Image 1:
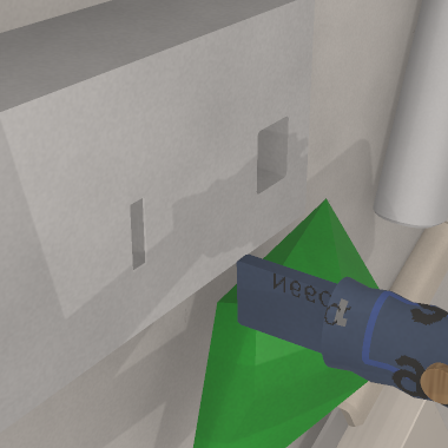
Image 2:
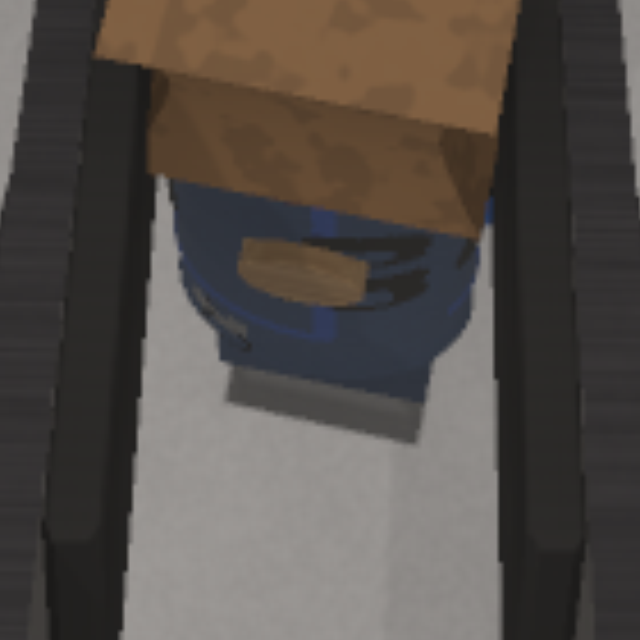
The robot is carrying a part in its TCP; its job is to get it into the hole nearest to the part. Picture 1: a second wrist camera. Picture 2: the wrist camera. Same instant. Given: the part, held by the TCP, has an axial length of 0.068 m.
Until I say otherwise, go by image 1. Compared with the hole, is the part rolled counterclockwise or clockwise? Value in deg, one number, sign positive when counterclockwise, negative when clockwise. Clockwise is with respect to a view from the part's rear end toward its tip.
1.0

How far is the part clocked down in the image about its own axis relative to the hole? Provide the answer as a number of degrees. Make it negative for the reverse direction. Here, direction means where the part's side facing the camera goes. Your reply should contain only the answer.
1.0

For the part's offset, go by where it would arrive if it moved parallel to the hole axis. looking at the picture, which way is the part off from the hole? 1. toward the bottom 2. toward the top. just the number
1

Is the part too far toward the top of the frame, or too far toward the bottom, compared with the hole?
Too far toward the bottom

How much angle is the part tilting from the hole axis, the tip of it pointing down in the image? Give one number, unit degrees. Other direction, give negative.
1.4

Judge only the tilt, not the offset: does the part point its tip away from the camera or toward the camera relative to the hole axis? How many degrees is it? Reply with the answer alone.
Toward, 0.4°

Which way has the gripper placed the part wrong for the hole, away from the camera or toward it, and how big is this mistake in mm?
Toward the camera, 1.9 mm.

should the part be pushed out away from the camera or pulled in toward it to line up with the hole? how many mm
pushed out away from the camera, 1.9 mm

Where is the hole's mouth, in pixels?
(138, 235)

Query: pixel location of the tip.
(241, 288)

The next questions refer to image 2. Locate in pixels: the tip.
(326, 364)

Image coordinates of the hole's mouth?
(325, 399)

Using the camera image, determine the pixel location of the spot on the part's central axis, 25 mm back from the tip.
(326, 244)

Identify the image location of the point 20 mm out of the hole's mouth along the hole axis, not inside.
(327, 327)

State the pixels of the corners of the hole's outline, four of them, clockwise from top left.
(235, 356), (425, 399), (416, 443), (224, 400)

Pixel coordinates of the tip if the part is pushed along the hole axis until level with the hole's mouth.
(323, 446)

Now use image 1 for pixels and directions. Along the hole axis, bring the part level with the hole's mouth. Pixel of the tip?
(126, 245)
